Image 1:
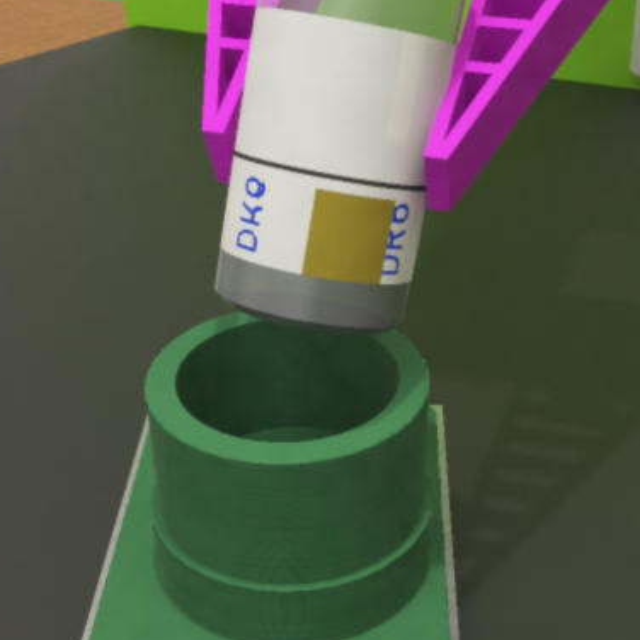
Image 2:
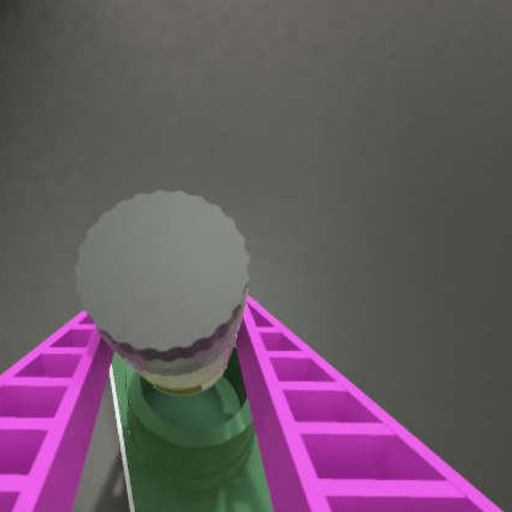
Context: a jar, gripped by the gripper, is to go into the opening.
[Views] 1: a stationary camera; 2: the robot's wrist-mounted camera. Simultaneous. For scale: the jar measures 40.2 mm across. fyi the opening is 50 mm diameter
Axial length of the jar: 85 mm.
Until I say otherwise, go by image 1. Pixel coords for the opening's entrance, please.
(287, 375)
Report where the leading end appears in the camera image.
(307, 311)
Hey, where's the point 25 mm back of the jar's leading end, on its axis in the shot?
(328, 193)
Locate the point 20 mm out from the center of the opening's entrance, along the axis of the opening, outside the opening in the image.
(284, 297)
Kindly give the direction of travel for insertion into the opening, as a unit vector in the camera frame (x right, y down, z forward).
[0.00, 0.83, 0.56]
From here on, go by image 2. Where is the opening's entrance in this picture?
(194, 375)
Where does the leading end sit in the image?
(182, 347)
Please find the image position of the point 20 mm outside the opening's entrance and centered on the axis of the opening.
(197, 350)
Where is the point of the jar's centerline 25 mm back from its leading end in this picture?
(178, 332)
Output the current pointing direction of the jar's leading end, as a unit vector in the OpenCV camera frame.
[0.06, 0.40, 0.92]
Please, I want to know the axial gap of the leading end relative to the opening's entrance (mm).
18.7
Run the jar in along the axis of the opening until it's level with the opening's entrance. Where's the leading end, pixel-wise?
(181, 370)
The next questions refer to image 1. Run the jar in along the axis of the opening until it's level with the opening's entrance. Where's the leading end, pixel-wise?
(309, 385)
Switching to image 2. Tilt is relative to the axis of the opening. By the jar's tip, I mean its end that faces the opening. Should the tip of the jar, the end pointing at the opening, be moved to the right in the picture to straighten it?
No
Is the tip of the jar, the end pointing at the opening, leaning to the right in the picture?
Yes
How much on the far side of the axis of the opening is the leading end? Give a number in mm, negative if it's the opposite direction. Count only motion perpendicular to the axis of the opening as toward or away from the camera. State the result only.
1.9
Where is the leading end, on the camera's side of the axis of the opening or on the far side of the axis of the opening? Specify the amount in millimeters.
1.9 mm to the far side
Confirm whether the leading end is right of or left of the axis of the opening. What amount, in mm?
6.1 mm left
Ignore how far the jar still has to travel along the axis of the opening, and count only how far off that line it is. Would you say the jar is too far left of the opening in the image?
Yes
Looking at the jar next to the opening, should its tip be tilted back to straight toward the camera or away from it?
Its tip should be tilted back toward the camera.
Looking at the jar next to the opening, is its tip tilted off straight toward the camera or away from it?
Its tip is tilted off away from the camera.
